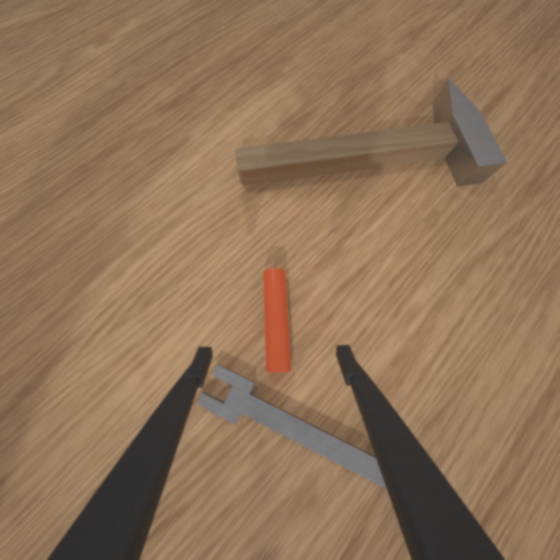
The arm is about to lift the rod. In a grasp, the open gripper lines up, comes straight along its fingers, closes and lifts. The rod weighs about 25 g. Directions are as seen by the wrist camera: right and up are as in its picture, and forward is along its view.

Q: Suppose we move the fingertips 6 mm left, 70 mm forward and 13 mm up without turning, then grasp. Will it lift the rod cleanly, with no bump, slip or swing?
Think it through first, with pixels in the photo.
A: Open fingertips: [227, 311] and [310, 310]
Their height above the table: 18 mm
Way in: clear.
The fingers overlap it by 5 mm from their tips.
They meet a corner or a slope.
That's too steep for friction to hold.
Answer: No.

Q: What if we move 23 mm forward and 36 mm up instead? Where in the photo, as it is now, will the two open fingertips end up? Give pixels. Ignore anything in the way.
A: [222, 284] and [328, 284]

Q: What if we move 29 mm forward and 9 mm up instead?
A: [224, 325] and [326, 324]
